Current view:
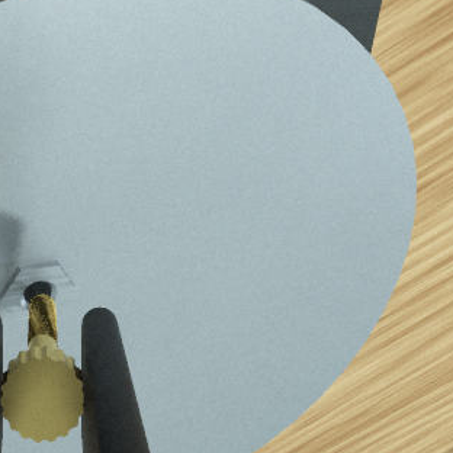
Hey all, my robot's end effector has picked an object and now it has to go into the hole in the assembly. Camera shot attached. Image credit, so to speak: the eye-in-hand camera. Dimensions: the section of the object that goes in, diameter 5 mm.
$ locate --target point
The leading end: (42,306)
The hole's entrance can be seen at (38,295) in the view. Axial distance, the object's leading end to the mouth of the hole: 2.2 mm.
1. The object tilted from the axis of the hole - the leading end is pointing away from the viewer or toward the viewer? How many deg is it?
27° away
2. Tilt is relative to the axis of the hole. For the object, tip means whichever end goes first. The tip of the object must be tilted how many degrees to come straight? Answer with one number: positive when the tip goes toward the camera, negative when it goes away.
+27°
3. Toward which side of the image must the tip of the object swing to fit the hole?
Left
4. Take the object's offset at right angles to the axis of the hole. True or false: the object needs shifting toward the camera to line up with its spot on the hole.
True
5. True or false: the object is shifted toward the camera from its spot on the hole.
False
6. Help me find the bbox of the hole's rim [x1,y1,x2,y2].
[24, 284, 52, 307]
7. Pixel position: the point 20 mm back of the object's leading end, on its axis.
(42,348)
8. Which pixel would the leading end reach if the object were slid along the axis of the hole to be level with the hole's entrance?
(39,298)
